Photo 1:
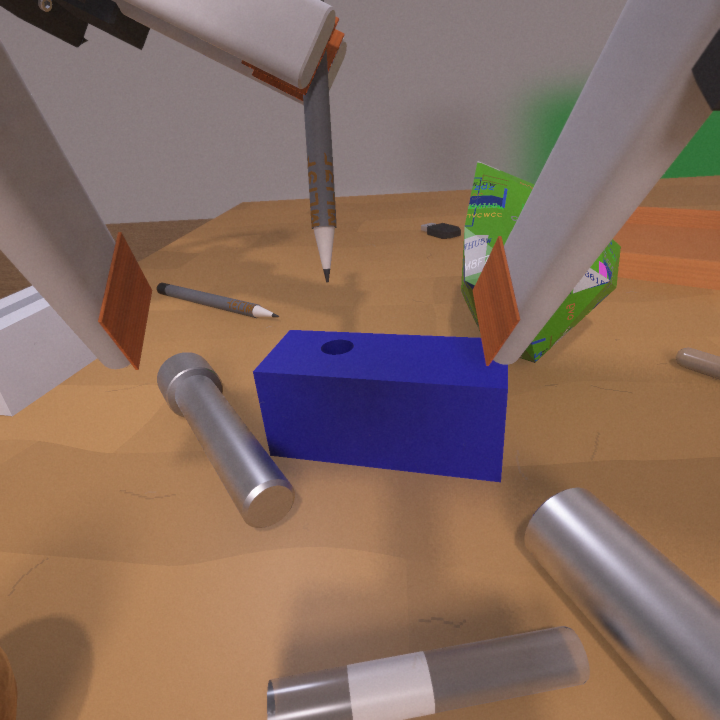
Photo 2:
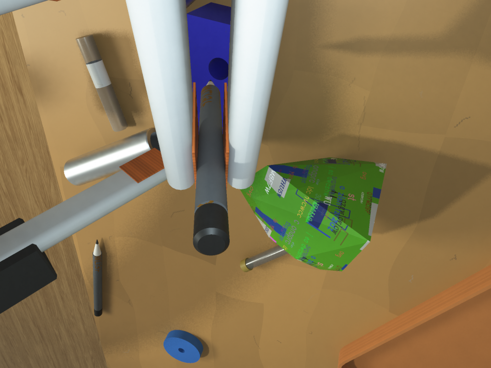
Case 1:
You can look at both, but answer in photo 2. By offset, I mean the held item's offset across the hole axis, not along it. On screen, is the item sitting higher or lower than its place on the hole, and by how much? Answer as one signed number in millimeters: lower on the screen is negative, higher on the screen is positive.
+1.5 mm
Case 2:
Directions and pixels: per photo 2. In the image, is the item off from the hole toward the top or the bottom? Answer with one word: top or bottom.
top
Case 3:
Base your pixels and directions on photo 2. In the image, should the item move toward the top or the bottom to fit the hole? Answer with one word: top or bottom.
bottom
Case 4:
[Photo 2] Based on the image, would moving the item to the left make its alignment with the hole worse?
No
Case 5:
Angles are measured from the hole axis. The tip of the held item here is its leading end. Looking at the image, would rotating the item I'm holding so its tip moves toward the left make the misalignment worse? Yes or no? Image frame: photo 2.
Yes
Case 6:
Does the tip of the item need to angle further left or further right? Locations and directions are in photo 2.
Further right
